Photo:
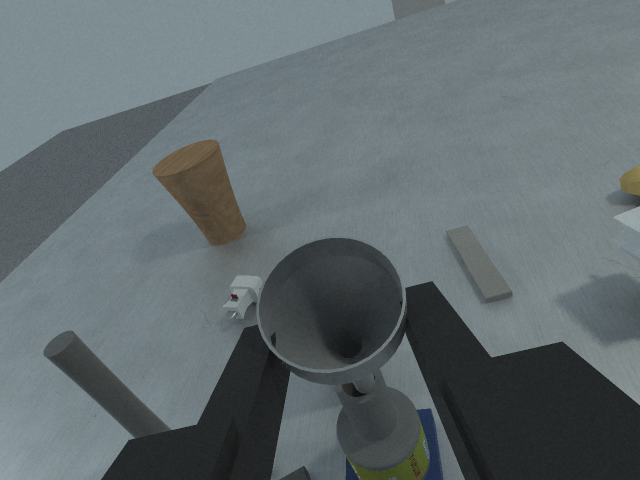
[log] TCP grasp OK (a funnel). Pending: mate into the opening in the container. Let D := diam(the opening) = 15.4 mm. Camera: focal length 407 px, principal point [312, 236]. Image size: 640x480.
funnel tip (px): [364, 383]
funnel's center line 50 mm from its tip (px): [345, 337]
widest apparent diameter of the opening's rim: 35 px
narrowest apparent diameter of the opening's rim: 30 px
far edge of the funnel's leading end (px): [360, 373]
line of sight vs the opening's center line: 36.4°
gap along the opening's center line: 1 mm
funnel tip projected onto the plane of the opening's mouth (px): [365, 385]
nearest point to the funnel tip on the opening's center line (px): [357, 379]
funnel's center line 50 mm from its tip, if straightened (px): [331, 304]
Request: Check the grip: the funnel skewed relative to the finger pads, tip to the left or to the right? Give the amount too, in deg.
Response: left, 0.4°
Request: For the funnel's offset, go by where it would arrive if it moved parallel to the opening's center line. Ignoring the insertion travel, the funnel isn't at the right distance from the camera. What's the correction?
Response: Move it farther from the camera.
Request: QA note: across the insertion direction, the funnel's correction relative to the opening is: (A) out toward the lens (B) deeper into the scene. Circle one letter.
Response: B
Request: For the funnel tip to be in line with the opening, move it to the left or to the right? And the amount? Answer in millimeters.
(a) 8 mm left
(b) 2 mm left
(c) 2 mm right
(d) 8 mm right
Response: b
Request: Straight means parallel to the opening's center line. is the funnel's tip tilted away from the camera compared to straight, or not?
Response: yes
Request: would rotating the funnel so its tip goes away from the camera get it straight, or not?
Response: no
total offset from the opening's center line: 4 mm
